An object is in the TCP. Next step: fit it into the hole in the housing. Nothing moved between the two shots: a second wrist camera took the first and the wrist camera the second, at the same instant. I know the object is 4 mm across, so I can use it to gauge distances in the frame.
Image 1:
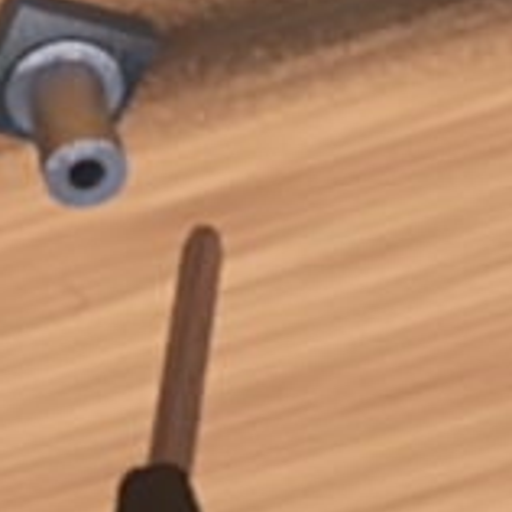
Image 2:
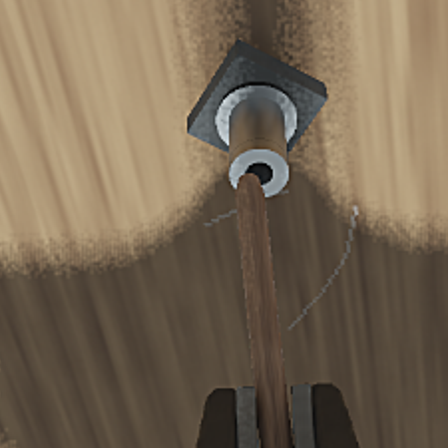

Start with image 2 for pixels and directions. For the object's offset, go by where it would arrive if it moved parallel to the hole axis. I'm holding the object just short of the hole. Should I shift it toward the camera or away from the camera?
I should shift it away from the camera.
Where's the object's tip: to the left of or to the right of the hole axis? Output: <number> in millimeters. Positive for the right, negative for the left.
-1.6
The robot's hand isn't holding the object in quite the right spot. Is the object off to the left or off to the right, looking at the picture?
It's off to the left.
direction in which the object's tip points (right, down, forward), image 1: [0.21, -0.68, 0.70]
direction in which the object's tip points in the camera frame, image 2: [-0.07, -0.87, 0.48]
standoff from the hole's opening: 15.1 mm
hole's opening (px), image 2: (259, 174)
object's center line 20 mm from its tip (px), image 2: (261, 304)
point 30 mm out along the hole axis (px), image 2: (265, 302)
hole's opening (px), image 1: (86, 174)
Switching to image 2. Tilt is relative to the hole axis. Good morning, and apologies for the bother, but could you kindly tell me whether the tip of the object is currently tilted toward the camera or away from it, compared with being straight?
Toward
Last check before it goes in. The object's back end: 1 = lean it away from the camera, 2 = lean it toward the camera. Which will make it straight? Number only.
2
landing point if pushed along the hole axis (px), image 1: (174, 141)
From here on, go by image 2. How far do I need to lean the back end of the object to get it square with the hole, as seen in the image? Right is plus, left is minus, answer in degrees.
-3°
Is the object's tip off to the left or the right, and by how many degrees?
The left, 3°
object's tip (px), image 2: (248, 179)
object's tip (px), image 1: (205, 234)
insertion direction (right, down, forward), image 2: [0.01, -0.67, 0.74]
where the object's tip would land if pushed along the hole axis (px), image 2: (246, 120)
